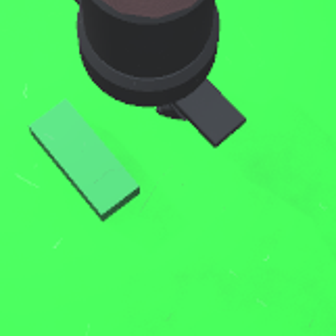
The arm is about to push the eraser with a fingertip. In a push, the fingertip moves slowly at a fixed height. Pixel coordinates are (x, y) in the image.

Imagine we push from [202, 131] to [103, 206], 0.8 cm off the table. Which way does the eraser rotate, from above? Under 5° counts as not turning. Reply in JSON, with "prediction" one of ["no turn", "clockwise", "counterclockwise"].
{"prediction": "clockwise"}
